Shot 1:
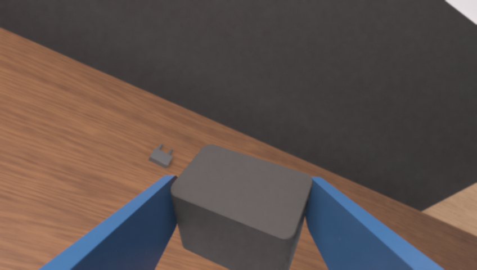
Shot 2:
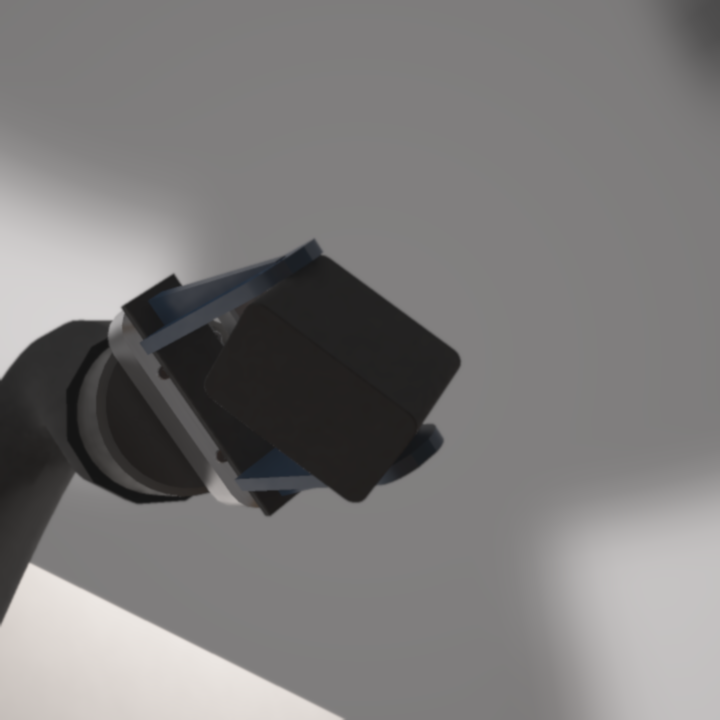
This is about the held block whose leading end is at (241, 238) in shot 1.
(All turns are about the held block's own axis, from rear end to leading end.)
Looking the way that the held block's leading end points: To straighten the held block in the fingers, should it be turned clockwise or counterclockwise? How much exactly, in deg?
24° counterclockwise

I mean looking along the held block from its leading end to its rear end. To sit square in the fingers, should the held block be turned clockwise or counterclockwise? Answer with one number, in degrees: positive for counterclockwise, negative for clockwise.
-24

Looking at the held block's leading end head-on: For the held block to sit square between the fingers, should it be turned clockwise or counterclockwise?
clockwise
